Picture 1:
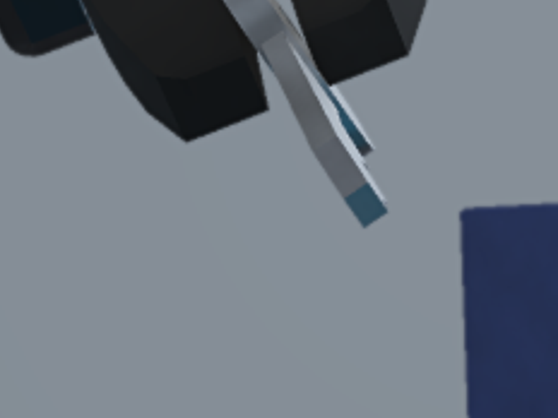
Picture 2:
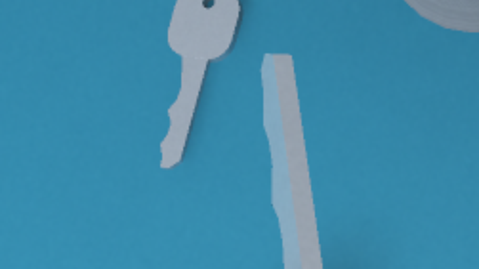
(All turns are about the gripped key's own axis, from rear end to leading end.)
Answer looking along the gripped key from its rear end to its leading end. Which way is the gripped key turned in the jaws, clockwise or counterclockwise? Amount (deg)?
clockwise, 12°

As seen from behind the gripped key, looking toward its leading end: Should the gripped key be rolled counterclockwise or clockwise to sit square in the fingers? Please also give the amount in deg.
counterclockwise, 12°
